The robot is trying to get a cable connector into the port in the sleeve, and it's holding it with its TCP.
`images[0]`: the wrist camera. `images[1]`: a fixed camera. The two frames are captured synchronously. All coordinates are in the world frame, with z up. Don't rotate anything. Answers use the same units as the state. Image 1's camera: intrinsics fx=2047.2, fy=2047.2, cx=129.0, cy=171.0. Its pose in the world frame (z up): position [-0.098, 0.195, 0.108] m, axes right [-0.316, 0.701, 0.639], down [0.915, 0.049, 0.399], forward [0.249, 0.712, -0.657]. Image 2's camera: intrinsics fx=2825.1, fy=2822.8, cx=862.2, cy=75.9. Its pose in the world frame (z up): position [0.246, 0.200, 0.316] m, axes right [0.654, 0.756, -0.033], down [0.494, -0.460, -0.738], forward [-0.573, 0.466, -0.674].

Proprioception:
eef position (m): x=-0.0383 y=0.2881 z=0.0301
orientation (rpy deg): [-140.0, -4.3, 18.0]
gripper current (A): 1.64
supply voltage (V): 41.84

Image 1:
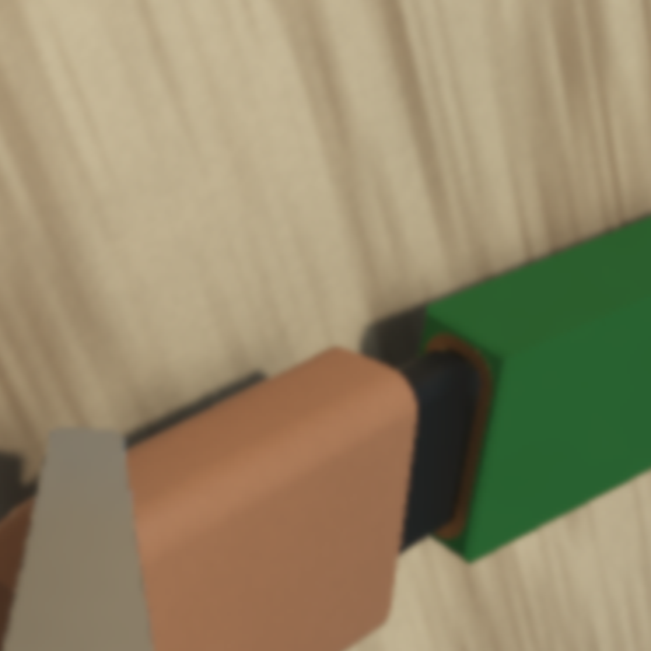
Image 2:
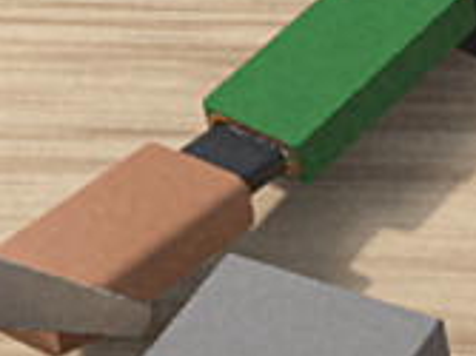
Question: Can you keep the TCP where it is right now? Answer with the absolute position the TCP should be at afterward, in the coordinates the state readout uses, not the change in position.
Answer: x=-0.0383 y=0.2881 z=0.0301
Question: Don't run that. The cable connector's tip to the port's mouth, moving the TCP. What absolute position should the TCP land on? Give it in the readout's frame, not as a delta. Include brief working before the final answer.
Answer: Now at x=-0.0383 y=0.2881 z=0.0301
Move by x=-0.0001 y=0.0005 z=0.0002
x: -0.0383 - 0.0001 = -0.0384
y: 0.2881 + 0.0005 = 0.2886
z: 0.0301 + 0.0002 = 0.0303
Answer: x=-0.0384 y=0.2886 z=0.0303
